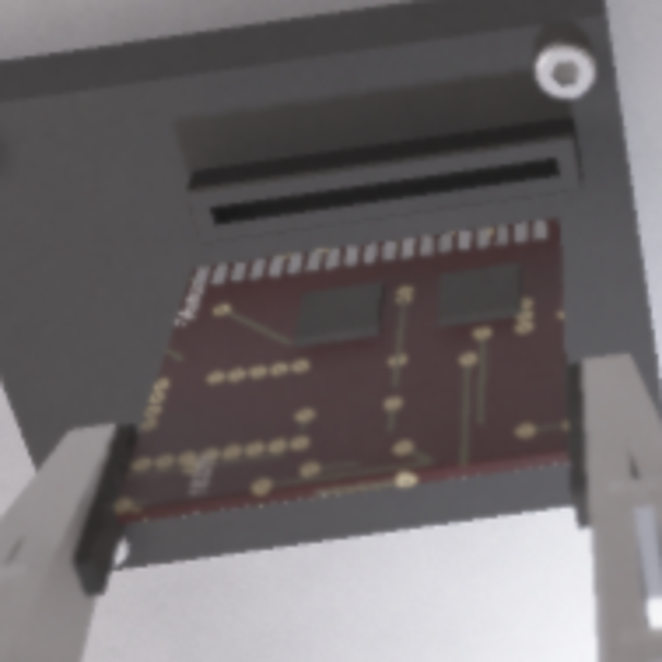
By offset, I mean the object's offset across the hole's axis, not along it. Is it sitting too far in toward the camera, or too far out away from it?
Too far in toward the camera
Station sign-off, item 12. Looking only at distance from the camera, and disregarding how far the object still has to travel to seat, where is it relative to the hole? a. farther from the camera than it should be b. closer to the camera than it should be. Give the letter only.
b
